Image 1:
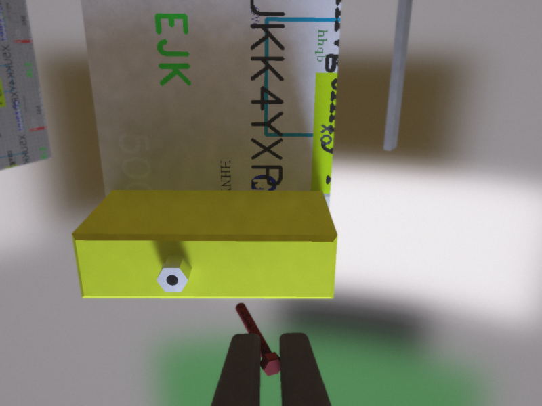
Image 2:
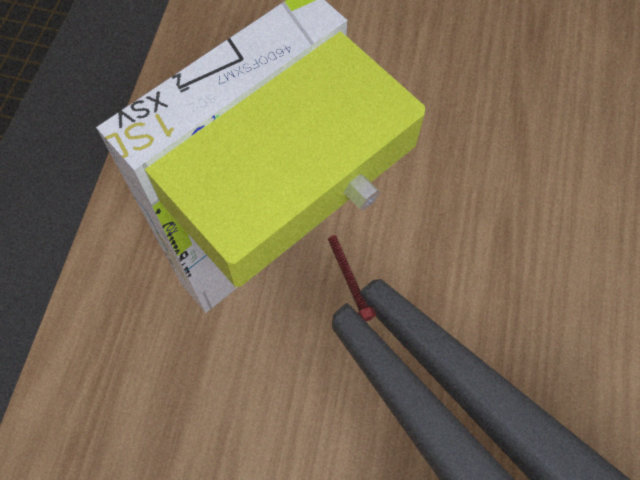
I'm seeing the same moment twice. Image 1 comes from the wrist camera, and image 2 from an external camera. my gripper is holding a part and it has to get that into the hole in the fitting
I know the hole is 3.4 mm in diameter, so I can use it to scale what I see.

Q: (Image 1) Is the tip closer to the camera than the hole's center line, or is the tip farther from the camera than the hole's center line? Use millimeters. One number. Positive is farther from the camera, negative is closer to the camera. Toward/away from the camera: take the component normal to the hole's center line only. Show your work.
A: Image 1: tip at (240, 306), hole at (172, 280)
Image 2: tip at (331, 237), hole at (370, 200)
Let g be the gap along the axis, d the offset away from image 1's camera, and s the offset to the right in image 1
s ≈ 20.5 mm
In image 1 it looks 1.1 mm out along the axis: 0.53 g + 0.84 d - 0.12 s = 1.1
In image 2 it looks -0.5 mm out along the axis: 0.96 g - 0.23 d - 0.16 s = -0.5
Solving: g = 3.4 mm, d = 2.1 mm
Final answer: 2.1
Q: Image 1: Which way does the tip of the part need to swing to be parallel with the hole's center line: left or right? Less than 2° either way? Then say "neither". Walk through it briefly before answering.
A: Tip at (240, 306)
20 mm back along its center line: (264, 350)
If it were straight, that would be at (236, 353)
The difference has a component of 27.0 px right
At about 4.04 px/mm, that's 27.0 / 4.04 = 6.7 mm
Its back end leans asin(6.7 / 20) = 20° that way, so its tip points left
Final answer: Right
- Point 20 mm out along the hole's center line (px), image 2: (415, 245)
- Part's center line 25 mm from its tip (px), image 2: (365, 313)
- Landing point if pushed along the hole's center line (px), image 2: (324, 229)
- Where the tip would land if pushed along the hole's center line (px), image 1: (240, 300)
